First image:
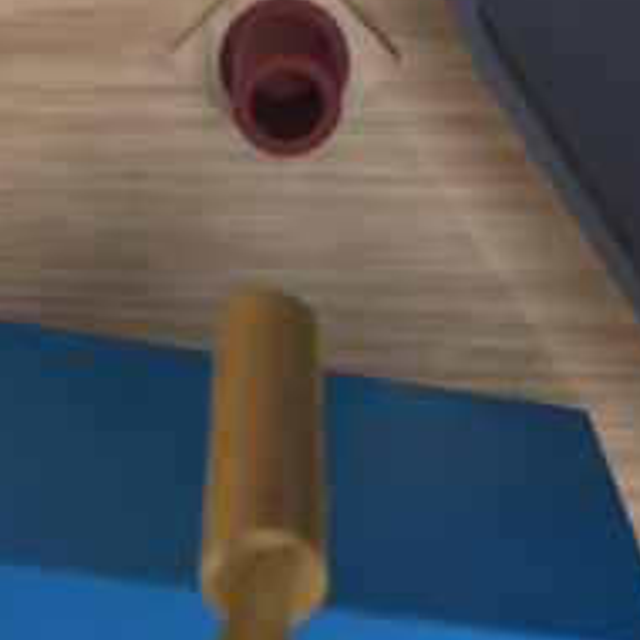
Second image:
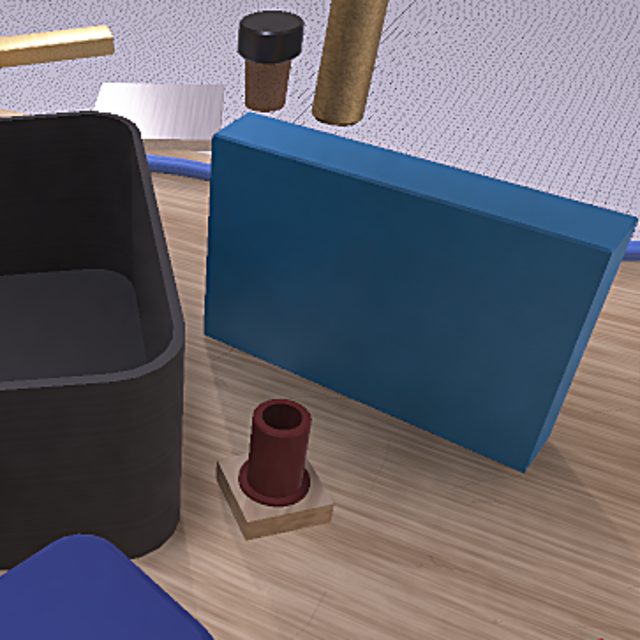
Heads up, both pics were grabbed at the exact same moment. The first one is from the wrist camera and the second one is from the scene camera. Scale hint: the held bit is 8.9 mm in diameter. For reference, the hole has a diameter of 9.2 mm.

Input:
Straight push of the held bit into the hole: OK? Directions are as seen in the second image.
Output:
No. Swing the held bit's tail end 3.3 deg left and 7.6 deg closer to the camera, pivoting on its leading end. Shift the held bit 2.6 mm left and 1.5 mm farther from the camera. Then push it straight in.
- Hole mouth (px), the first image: (287, 105)
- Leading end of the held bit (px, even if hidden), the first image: (267, 329)
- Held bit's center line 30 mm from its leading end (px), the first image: (263, 544)
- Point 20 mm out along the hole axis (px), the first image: (290, 154)
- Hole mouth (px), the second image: (282, 416)
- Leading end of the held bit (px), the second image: (336, 119)
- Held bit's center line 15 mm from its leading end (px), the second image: (354, 28)
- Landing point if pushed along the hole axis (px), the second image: (293, 422)
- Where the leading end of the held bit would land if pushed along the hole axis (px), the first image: (263, 99)
